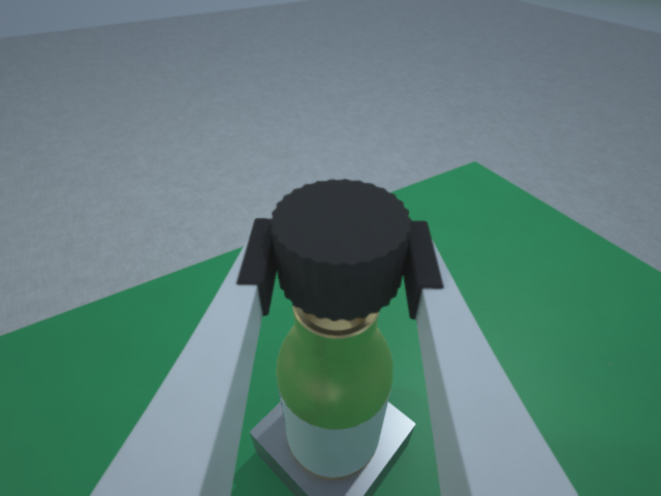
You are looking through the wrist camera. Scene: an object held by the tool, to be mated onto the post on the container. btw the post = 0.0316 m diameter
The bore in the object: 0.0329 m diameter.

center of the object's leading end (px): (339, 271)
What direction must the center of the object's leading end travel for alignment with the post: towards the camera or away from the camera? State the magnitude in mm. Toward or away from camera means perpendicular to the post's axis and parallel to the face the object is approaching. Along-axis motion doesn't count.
away, 5 mm
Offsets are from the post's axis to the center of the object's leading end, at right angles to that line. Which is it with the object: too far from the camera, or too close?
Too close to the camera, 5 mm.
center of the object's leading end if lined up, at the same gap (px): (337, 259)
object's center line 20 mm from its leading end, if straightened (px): (341, 222)
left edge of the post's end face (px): (294, 298)
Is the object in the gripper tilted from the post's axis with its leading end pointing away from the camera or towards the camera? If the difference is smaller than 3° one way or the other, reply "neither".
neither
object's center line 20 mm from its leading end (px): (340, 221)
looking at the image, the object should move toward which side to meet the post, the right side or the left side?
the left side
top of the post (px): (336, 300)
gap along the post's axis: 21 mm
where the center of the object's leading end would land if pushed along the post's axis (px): (338, 312)
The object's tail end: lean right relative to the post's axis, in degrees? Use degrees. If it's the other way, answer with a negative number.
-0.5
